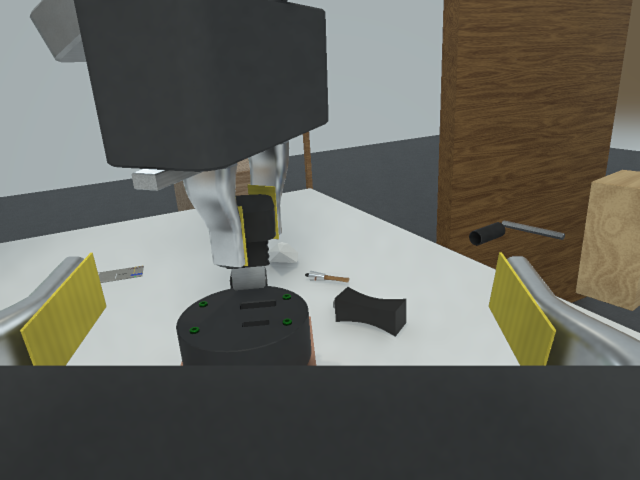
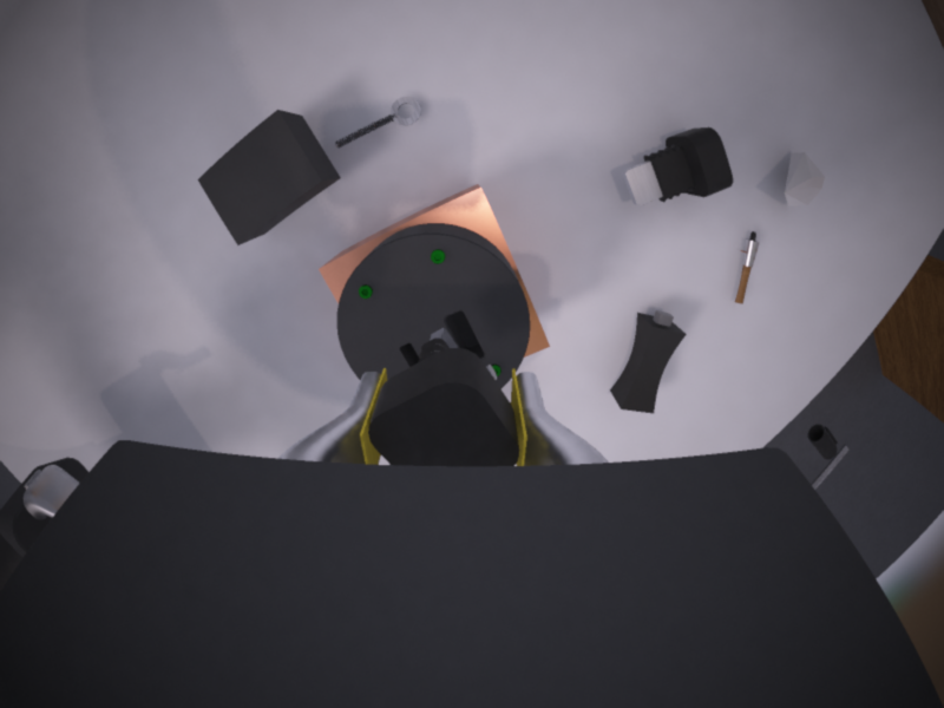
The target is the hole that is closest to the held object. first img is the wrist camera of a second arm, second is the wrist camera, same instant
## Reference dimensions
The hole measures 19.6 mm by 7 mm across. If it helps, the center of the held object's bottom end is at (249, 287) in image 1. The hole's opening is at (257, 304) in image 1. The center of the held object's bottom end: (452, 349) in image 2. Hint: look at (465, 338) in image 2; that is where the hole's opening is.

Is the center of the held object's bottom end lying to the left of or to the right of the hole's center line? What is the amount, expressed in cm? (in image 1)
left, 0.3 cm
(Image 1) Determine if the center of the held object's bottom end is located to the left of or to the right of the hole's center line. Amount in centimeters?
left, 0.3 cm
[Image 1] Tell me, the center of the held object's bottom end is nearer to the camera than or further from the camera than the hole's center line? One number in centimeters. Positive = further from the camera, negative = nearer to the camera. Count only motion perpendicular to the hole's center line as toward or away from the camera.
-0.3
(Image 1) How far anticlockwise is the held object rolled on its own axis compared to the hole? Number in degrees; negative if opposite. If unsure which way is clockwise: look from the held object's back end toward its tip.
6
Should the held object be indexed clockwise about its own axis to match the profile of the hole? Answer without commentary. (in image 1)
yes
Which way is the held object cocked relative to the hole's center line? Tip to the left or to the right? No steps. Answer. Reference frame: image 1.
left
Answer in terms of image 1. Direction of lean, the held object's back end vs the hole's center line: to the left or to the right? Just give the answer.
right
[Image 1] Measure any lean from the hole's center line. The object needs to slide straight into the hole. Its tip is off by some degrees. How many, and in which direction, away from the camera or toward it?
2 degrees, away from the camera.
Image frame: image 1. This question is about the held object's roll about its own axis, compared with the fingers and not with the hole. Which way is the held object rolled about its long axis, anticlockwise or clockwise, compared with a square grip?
anticlockwise
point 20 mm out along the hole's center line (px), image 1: (254, 270)
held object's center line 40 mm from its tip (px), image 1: (244, 216)
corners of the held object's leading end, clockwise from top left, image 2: (433, 333), (444, 327), (469, 364), (459, 369)
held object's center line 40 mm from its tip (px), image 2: (445, 428)
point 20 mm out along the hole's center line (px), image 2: (465, 364)
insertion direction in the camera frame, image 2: [-0.02, -0.43, 0.90]
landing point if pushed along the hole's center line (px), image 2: (452, 334)
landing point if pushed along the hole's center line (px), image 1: (251, 307)
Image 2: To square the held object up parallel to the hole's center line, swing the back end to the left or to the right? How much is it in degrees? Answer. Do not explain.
right, 1°
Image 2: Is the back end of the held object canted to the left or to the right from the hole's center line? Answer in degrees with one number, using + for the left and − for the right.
1
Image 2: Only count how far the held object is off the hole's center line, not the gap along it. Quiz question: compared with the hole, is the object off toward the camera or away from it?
Toward it
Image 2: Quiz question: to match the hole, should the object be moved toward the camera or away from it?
Away from it
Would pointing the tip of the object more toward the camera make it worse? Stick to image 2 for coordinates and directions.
Yes
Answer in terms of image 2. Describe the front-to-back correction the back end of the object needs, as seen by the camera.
Leaning toward the camera
